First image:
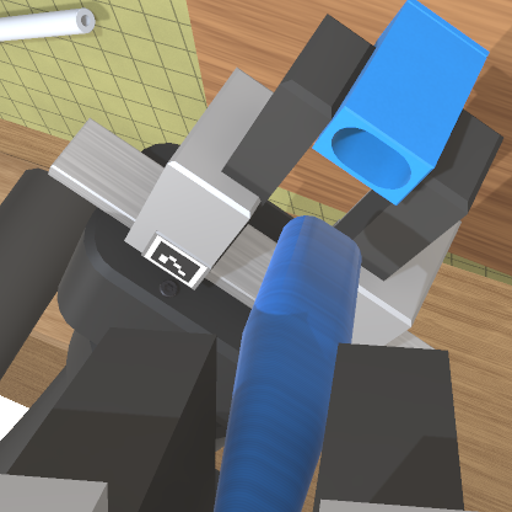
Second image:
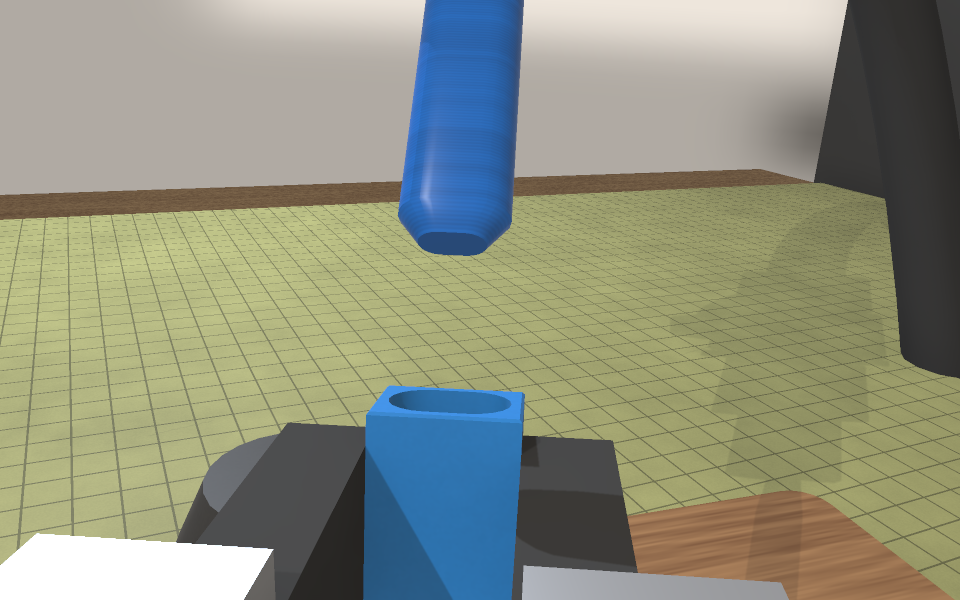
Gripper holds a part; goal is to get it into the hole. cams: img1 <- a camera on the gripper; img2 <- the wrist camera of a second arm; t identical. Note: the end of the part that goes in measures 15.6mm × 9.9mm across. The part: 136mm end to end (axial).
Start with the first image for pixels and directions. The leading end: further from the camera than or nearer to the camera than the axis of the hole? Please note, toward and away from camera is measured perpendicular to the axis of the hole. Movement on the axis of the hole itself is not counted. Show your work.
The first image: leading end at (322, 243), hole at (371, 158)
The second image: leading end at (452, 244), hole at (450, 401)
Let g be the gap along the axis, d the offset away from the first image's camera, and s the offset to the right in the first image
s ≈ -0.4 mm
In the first image it looks 17.8 mm out along the axis: 0.74 g + 0.68 d = 17.8
In the second image it looks 20.9 mm out along the axis: 0.97 g - 0.26 d + 0.01 s = 20.9
Solving: g = 22.1 mm, d = 2.1 mm
Answer: further
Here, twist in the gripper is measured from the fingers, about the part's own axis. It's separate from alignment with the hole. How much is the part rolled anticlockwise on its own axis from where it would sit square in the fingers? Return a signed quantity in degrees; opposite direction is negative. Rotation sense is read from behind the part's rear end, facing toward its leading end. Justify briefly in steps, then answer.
Across its leading end, its midline runs from (300, 230) to (343, 257)
Square in the fingers, that would run from (297, 242) to (347, 245)
So it's rolled about 30° clockwise
Answer: -30
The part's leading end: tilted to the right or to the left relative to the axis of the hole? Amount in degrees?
left, 5 deg
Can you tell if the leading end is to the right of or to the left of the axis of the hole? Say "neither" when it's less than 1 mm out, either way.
neither
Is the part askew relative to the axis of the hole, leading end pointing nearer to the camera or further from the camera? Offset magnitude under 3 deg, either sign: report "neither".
further
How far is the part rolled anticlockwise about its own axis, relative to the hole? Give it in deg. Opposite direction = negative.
2
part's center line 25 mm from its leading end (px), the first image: (310, 292)
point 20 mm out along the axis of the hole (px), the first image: (332, 230)
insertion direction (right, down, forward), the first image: [0.38, -0.68, 0.63]
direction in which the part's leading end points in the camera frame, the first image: [0.08, -0.28, 0.96]
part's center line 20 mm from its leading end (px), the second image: (463, 125)
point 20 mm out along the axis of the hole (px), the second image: (454, 259)
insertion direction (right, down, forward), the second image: [-0.03, 0.99, 0.14]
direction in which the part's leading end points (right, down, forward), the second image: [-0.06, 0.89, -0.45]
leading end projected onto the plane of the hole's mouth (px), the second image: (447, 405)
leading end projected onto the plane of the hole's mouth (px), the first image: (365, 164)
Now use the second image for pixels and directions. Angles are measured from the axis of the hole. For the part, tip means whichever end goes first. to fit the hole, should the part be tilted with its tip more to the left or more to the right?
right
